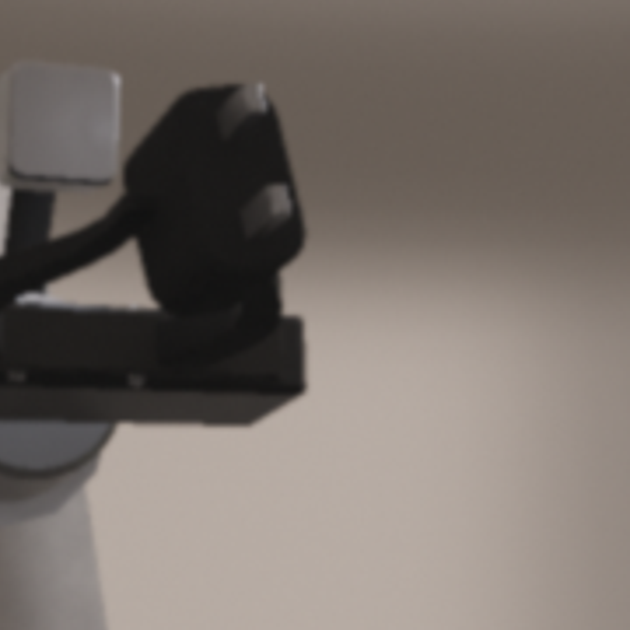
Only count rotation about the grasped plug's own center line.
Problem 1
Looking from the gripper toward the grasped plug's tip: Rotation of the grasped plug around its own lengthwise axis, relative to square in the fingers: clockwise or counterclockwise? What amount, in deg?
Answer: clockwise, 12°

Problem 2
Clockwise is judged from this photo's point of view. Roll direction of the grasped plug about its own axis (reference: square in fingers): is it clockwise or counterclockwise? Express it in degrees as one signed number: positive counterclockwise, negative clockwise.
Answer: 12

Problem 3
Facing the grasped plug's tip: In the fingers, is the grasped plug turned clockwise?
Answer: no

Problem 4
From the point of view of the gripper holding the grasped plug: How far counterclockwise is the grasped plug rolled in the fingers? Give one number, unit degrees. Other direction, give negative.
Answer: -12
